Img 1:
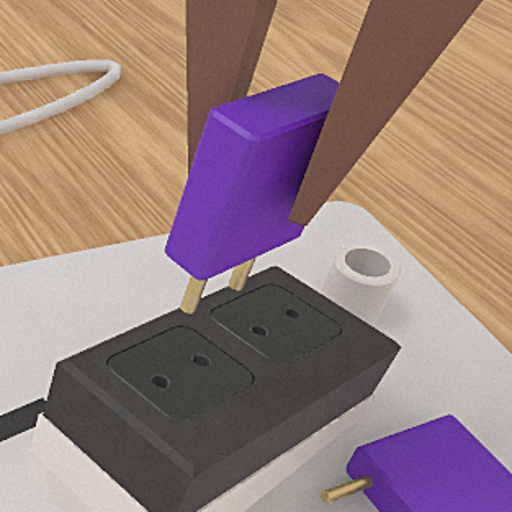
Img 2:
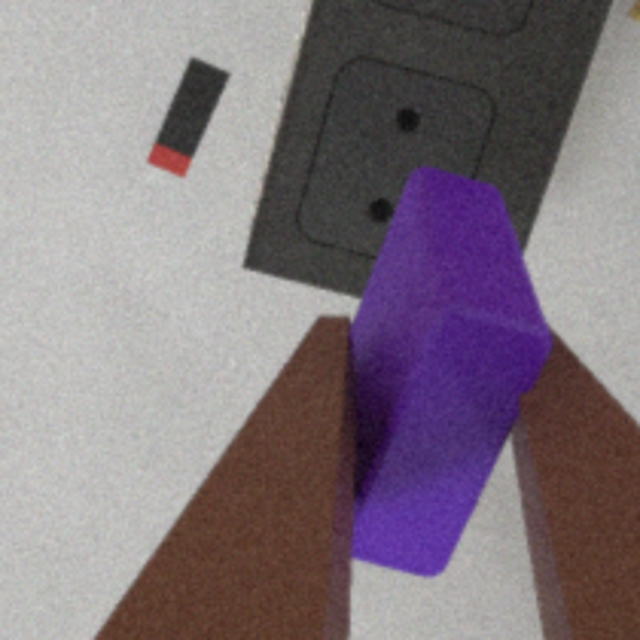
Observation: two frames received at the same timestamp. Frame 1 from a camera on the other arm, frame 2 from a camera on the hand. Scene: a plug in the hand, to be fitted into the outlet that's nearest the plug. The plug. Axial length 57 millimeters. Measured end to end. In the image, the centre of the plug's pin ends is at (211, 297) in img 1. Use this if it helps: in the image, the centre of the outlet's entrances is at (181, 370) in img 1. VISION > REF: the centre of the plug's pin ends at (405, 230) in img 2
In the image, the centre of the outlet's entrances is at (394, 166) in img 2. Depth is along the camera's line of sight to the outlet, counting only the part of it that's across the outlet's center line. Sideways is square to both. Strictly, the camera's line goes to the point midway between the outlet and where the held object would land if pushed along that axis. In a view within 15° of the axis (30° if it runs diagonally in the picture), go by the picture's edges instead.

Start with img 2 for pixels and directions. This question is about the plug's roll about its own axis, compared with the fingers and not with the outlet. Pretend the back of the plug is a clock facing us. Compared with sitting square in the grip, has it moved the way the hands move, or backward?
It has moved the way the hands move, 23.1°.
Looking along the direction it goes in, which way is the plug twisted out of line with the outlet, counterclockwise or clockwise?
It's twisted 2.8° clockwise out of line.
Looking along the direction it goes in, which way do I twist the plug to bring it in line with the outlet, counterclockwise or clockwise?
Twist it 2.8° counterclockwise.
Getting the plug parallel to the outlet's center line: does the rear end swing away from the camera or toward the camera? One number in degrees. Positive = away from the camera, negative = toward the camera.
-6.1
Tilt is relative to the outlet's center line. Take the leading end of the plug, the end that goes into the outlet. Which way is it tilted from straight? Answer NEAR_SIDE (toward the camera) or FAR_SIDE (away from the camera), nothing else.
NEAR_SIDE
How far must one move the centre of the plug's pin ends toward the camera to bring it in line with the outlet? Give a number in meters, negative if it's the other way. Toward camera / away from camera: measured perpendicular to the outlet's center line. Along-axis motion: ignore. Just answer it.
0.002
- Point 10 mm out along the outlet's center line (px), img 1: (191, 344)
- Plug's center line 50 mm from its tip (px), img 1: (278, 132)
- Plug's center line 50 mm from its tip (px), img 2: (435, 414)
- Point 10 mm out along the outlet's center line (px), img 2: (396, 183)
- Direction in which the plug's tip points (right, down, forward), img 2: [0.02, -0.38, 0.92]
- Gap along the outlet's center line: 0.028 m
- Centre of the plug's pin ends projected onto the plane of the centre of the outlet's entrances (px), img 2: (398, 176)
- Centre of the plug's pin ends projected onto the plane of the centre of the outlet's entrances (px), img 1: (180, 374)
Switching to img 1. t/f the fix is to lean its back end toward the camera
false
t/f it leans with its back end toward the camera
true
